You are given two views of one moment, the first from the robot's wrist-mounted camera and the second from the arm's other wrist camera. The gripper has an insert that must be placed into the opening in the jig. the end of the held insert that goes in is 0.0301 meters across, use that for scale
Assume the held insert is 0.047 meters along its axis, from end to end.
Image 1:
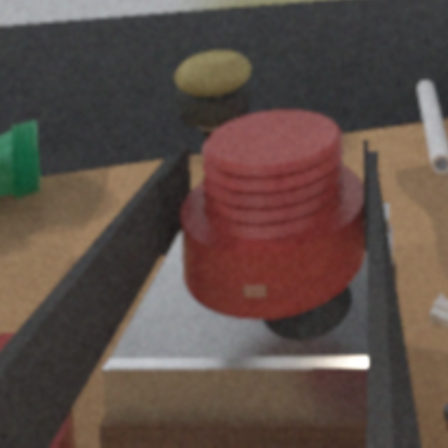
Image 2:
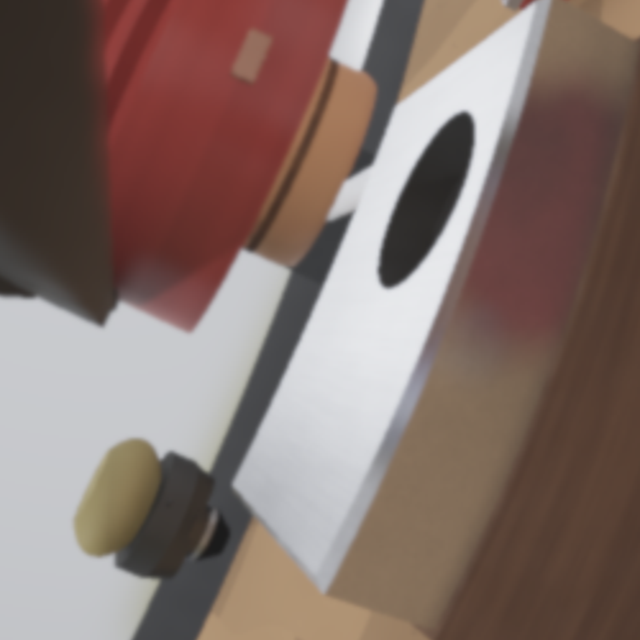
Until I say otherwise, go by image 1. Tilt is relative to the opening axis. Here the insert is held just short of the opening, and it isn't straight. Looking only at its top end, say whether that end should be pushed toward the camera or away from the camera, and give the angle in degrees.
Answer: Toward the camera, 3°
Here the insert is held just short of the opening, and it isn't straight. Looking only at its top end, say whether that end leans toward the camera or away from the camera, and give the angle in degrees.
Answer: Away from the camera, 3°
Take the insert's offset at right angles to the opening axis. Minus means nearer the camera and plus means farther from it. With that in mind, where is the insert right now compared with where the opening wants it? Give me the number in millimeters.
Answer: -12.2 mm
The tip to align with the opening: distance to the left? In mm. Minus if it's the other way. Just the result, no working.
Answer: -9.4
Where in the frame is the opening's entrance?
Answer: [306, 300]
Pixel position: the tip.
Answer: [277, 278]
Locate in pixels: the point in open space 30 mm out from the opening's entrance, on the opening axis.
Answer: [303, 219]
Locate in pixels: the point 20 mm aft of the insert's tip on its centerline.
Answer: [276, 217]
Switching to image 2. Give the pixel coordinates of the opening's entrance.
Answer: [424, 199]
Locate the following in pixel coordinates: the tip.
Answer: [332, 174]
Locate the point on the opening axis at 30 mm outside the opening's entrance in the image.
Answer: [263, 122]
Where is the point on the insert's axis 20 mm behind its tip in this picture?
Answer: [206, 117]
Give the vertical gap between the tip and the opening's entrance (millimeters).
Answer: 19.1
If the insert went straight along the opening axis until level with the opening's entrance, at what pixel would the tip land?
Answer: [444, 227]
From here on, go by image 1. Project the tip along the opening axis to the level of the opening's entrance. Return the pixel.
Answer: [279, 334]
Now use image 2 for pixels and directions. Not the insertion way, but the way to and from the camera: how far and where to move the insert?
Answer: 15.1 mm farther from the camera
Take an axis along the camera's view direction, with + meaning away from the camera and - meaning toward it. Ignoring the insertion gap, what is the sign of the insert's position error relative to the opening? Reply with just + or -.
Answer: -
